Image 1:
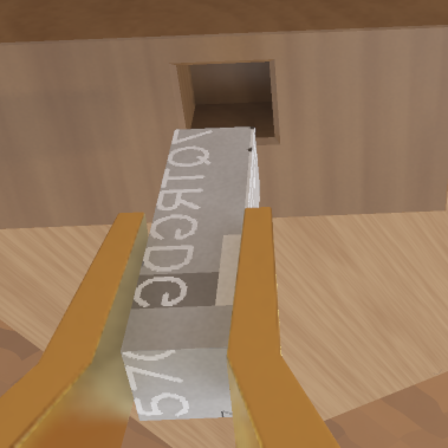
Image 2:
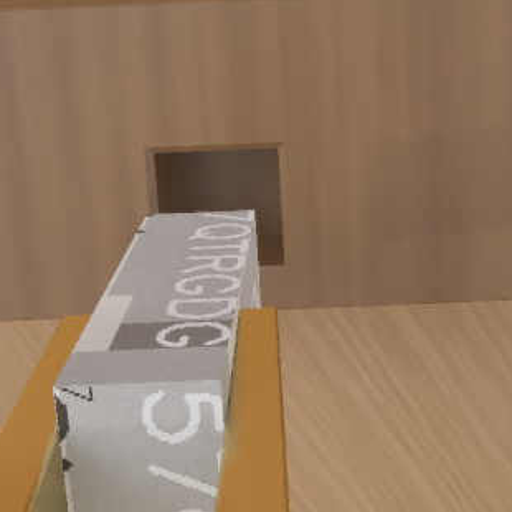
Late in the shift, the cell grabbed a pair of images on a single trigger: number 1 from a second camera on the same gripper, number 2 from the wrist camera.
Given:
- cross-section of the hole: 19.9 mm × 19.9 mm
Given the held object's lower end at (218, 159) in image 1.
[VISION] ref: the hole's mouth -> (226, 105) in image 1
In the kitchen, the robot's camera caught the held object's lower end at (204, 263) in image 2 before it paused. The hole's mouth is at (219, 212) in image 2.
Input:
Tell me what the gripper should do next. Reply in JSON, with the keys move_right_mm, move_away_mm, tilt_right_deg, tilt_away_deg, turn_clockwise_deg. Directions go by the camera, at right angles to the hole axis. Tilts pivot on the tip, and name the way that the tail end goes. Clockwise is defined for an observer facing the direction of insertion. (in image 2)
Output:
{"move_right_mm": -0.2, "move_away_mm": -0.8, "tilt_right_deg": 0, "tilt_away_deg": 0, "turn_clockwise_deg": 0}
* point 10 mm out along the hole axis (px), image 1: (223, 131)
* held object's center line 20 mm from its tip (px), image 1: (208, 231)
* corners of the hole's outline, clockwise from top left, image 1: (175, 68), (269, 64), (274, 140), (187, 143)
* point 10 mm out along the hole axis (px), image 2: (212, 232)
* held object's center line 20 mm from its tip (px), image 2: (186, 322)
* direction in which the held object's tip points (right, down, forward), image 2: [-0.01, -0.25, 0.97]
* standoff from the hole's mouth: 20.5 mm
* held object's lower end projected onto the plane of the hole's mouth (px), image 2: (219, 217)
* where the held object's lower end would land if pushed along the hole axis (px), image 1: (226, 102)
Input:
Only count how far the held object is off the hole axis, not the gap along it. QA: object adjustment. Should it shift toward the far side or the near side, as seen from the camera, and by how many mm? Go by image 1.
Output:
Far side, 0.8 mm
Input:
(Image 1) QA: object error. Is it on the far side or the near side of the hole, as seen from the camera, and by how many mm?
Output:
Near side, 0.8 mm
